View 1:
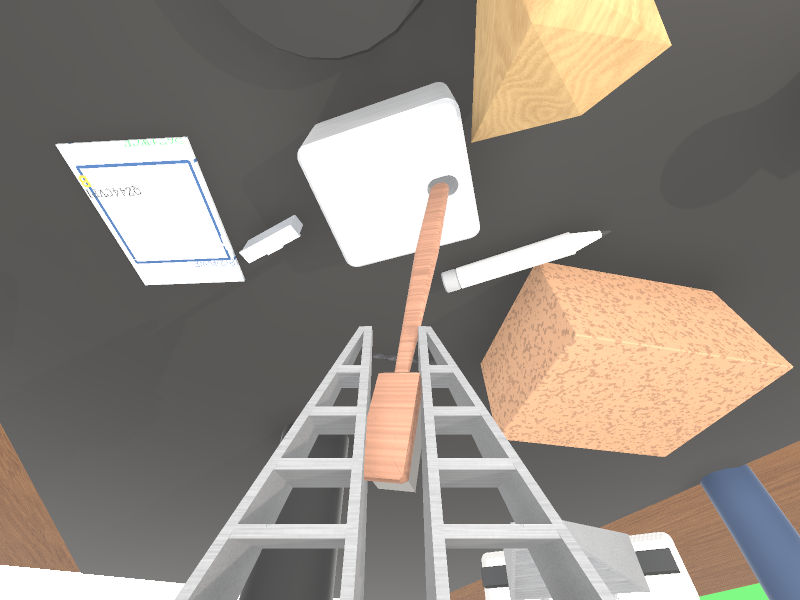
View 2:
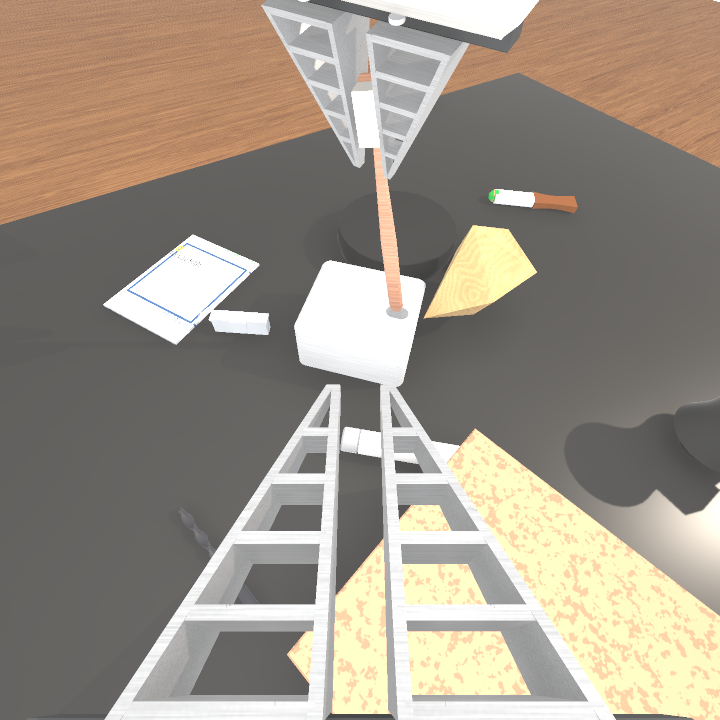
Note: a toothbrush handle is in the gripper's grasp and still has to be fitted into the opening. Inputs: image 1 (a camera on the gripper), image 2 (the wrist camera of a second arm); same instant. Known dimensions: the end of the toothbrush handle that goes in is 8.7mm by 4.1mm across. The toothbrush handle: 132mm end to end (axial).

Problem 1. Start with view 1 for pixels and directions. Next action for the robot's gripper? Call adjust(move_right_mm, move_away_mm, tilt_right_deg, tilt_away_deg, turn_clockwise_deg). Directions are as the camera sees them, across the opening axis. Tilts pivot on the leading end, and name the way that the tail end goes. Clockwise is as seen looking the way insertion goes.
adjust(0.8, 1.5, 11, -1, -1)
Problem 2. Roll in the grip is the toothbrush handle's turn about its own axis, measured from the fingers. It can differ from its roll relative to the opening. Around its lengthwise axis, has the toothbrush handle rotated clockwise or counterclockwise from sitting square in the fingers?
Counterclockwise
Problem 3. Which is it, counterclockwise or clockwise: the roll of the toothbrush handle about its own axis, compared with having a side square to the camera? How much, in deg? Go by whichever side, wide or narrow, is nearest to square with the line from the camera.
Counterclockwise, 22.7 degrees
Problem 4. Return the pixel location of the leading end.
(440, 185)
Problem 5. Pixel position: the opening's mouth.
(442, 187)
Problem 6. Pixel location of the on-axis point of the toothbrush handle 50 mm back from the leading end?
(427, 247)
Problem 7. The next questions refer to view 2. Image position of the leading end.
(396, 309)
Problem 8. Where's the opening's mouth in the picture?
(397, 312)
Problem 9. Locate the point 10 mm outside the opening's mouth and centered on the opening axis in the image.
(399, 301)
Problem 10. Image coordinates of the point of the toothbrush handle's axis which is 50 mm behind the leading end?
(389, 247)
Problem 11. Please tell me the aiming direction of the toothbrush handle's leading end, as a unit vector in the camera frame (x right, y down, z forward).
[0.15, 0.60, 0.78]
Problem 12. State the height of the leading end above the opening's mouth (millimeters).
1 mm
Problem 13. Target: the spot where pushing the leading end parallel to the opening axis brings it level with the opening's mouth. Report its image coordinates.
(396, 310)
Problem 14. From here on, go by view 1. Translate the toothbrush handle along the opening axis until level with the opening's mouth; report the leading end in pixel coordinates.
(440, 184)
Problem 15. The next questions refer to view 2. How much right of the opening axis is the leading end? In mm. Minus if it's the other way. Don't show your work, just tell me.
-1
